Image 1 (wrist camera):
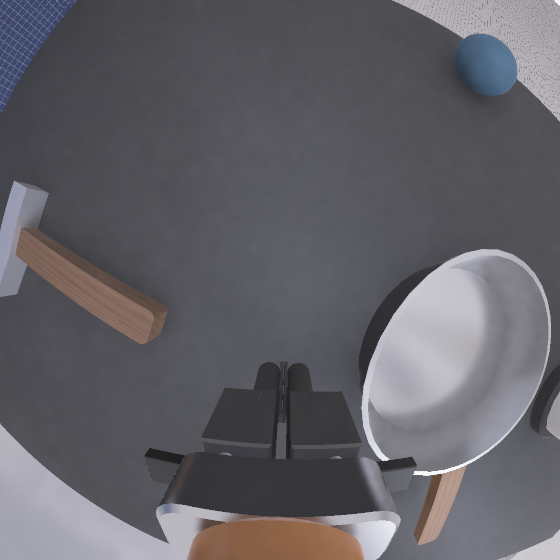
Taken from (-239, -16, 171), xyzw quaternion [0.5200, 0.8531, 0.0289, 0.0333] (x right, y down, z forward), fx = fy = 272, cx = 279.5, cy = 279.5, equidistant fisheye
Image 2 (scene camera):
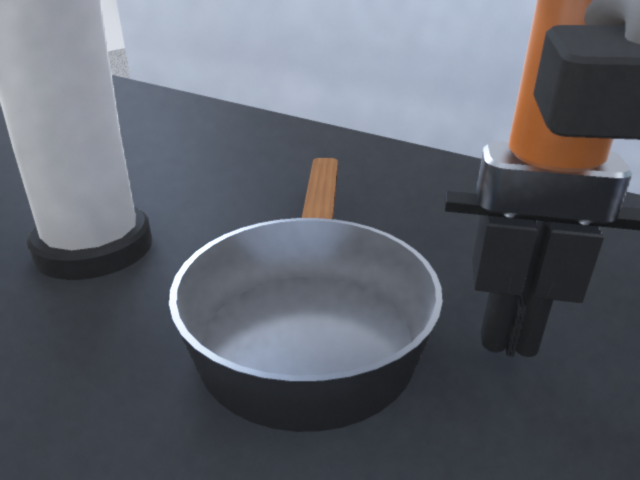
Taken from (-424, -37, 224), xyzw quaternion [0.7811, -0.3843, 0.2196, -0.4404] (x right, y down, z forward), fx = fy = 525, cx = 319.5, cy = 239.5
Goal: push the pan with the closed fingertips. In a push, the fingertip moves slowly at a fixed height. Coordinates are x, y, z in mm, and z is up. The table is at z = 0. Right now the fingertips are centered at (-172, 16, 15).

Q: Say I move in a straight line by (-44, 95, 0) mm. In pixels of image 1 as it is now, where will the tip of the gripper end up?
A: (434, 374)

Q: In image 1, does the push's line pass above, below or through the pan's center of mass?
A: Through it

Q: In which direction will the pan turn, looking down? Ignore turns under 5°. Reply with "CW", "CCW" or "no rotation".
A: no rotation

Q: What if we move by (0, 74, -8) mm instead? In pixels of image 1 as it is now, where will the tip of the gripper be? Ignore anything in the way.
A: (375, 411)

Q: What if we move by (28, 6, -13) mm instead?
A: (272, 404)

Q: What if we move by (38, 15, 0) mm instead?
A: (276, 429)
